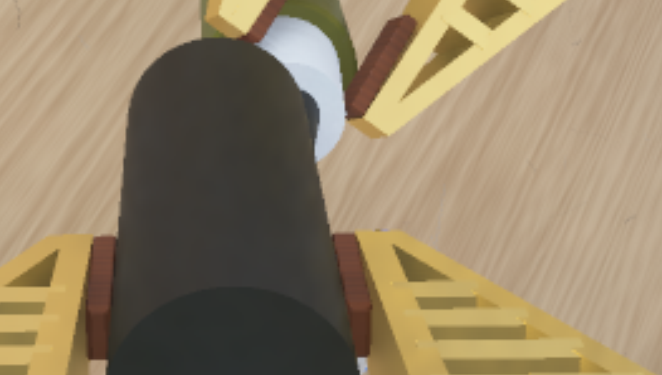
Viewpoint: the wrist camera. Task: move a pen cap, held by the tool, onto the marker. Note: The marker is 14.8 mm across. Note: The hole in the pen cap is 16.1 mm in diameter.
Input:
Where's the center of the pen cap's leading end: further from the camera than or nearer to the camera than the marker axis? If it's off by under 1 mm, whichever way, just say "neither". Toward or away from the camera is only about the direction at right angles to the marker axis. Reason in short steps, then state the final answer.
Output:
Leading end at [216, 120], marker at [293, 149]
Gap along the axis ≈ 2.3 mm
Pushed straight on, it lands at [215, 113]
Its miss has a component of 45.7 px nearer to the camera
Scale that way ≈ 8.49 px/mm
Offset = 45.7 / 8.49 = 5.4 mm
Answer: nearer

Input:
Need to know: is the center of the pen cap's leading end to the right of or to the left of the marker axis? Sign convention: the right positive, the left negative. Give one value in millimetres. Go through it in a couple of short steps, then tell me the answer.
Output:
Leading end at [216, 120], marker at [293, 149]
Gap along the axis ≈ 2.3 mm
Pushed straight on, it lands at [215, 113]
Its miss has a component of 73.1 px to the left
Scale that way ≈ 9.16 px/mm
Offset = 73.1 / 9.16 = 8.0 mm
Answer: -8.0

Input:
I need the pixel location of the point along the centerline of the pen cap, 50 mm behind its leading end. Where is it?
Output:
[230, 352]

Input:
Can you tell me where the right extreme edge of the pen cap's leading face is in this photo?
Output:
[305, 110]

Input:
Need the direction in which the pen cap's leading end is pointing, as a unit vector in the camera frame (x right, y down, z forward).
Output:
[0.02, -0.39, 0.92]

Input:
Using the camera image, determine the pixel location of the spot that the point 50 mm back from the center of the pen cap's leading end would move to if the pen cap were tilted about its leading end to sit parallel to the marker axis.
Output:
[230, 352]
